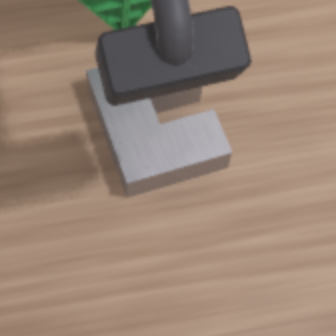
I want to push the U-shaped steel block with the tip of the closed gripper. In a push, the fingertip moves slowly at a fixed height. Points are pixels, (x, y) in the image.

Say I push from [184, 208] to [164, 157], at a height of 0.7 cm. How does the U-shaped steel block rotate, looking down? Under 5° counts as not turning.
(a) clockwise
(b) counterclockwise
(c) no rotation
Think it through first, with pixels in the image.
In the image, it goes mostly up.
The center of mass is at [153, 120].
The push's line passes through the center of mass.
Pushing up, through the center of mass, slides it with almost no turn.
Answer: c
